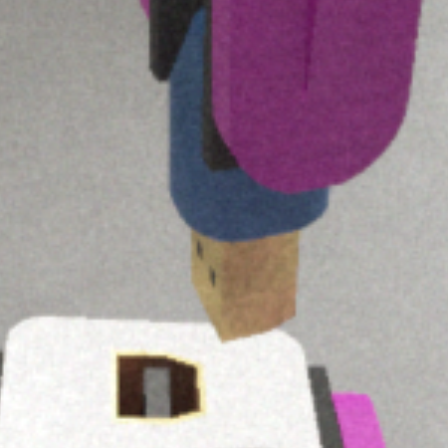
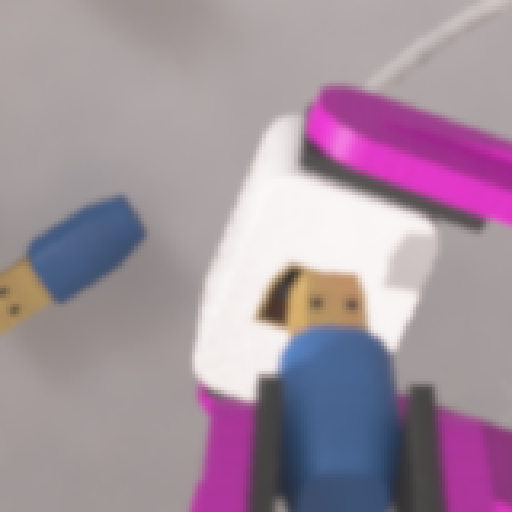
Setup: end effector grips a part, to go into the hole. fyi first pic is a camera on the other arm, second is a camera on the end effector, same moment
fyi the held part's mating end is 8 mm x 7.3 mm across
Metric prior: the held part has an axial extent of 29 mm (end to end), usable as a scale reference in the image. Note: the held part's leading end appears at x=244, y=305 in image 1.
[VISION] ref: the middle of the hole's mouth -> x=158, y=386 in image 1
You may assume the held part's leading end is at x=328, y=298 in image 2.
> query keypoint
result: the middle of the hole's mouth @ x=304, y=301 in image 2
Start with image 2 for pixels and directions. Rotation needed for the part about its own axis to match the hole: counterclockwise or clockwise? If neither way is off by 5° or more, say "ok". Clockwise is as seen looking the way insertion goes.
clockwise
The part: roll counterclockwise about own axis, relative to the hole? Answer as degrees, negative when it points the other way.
16
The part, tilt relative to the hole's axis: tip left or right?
left
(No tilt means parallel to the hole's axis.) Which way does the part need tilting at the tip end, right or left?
Right
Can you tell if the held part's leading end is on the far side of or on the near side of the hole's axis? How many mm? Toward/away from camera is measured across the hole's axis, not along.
near side, 6 mm
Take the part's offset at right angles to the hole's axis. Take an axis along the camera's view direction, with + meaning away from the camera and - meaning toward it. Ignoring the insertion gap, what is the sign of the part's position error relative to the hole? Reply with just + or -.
-
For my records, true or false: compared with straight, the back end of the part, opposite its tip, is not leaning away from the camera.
False
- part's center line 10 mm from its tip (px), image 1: x=247, y=216
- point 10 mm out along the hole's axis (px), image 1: x=166, y=299
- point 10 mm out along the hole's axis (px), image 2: x=303, y=352
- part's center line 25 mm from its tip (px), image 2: x=339, y=476
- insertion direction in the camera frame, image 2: [-0.04, -0.27, 0.96]
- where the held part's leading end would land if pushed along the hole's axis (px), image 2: x=327, y=250
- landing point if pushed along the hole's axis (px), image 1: x=233, y=391
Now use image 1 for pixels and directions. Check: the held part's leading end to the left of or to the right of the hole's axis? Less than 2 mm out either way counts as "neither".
right
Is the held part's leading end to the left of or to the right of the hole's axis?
right
